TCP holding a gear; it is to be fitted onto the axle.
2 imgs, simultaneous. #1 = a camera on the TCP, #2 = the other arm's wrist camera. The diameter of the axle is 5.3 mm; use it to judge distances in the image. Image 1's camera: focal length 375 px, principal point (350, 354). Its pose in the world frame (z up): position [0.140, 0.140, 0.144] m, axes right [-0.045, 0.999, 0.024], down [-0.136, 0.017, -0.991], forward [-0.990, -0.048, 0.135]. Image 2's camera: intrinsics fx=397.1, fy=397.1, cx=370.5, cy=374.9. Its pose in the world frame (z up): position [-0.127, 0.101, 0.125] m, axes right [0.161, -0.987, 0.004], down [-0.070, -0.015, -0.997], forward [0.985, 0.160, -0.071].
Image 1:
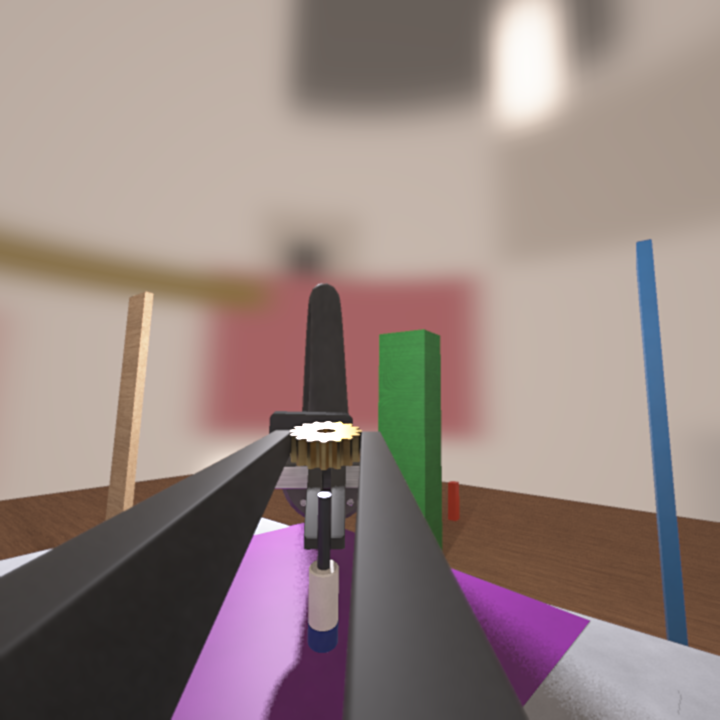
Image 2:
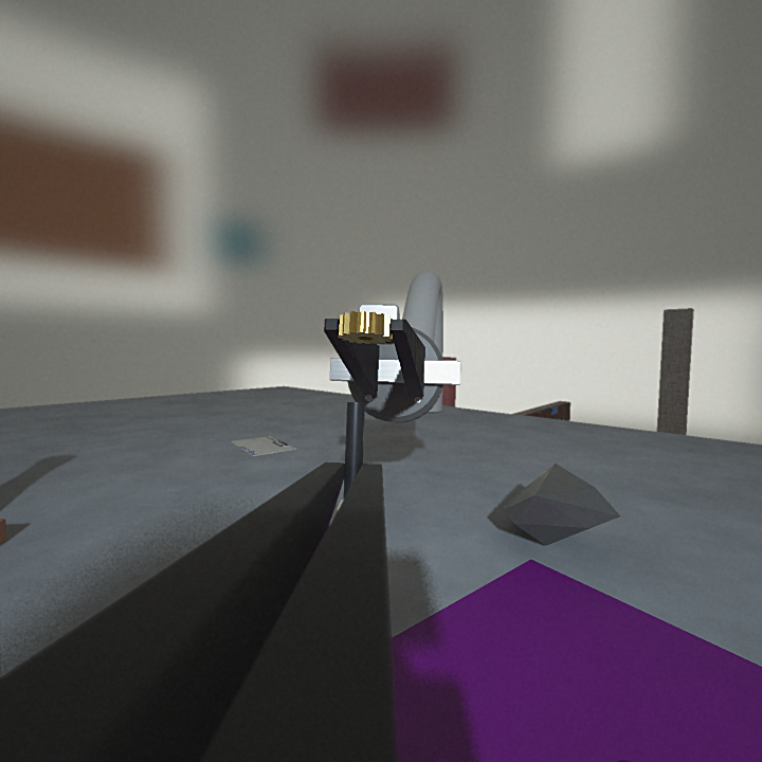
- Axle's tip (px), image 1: (324, 494)
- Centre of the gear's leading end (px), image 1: (326, 456)
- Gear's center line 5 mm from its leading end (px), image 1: (326, 440)
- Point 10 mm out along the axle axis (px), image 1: (325, 469)
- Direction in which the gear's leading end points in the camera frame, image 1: [0.00, 1.00, 0.07]
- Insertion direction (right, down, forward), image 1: [-0.02, 1.00, 0.04]
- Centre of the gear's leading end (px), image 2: (365, 338)
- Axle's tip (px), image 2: (356, 402)
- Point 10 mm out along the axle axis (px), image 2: (357, 368)
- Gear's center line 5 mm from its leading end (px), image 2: (365, 325)
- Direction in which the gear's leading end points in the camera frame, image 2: [-0.05, 0.99, -0.13]
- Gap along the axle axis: 26.0 mm
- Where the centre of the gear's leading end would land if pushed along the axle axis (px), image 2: (362, 405)
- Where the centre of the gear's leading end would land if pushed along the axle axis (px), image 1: (325, 542)

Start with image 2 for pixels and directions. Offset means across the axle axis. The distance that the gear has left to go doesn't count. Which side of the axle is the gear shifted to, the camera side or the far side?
The far side, 34.9 mm.

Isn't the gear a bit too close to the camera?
No

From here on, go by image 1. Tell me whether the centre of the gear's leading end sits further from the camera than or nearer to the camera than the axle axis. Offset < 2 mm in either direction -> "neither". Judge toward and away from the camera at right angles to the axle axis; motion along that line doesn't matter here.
Nearer
